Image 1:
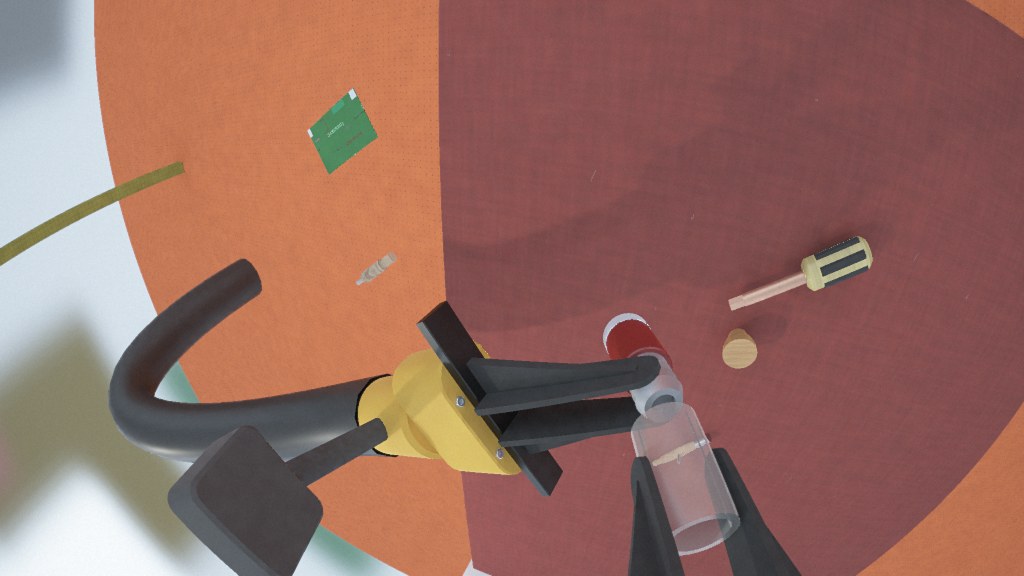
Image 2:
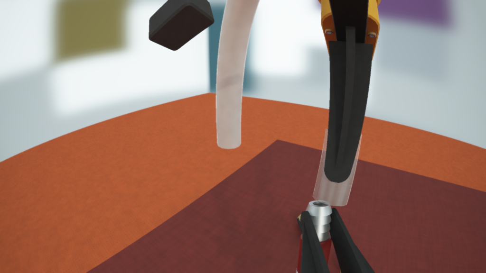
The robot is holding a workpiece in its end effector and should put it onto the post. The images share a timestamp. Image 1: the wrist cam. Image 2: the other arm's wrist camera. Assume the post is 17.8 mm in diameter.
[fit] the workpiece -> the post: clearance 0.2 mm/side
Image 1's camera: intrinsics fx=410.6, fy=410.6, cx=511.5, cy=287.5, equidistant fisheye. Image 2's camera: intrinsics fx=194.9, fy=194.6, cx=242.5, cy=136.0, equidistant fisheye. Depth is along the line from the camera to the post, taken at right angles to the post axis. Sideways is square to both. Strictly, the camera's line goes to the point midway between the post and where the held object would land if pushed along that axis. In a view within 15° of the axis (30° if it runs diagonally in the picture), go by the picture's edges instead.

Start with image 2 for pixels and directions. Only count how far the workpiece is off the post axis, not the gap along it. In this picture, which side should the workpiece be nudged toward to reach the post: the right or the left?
It should be nudged toward the left.

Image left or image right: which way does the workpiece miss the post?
Image right
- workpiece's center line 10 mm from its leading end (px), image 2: [333, 184]
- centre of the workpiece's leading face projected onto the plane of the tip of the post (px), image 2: [329, 203]
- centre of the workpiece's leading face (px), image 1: [663, 426]
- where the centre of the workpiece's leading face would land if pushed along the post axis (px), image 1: [661, 421]
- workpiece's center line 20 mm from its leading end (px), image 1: [679, 471]
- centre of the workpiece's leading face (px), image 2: [329, 199]
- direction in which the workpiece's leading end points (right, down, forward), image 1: [0.01, -0.46, 0.89]
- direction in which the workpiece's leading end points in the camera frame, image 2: [-0.16, 0.99, 0.04]
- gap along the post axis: 2.8 mm

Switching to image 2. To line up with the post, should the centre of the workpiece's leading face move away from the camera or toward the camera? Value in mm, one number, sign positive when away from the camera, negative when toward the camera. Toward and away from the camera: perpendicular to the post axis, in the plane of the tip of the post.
0.3
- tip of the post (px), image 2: [319, 203]
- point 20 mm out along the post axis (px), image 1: [682, 441]

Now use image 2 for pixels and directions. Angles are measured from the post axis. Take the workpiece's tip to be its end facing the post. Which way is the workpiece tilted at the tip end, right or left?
Left

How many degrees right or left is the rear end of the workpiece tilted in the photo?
11° right.
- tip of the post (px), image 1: [664, 405]
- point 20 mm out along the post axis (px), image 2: [320, 173]

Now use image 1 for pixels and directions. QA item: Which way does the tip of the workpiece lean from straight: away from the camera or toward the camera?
The tip leans 10° toward the camera.

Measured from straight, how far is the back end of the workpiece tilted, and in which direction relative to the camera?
10°, away from the camera
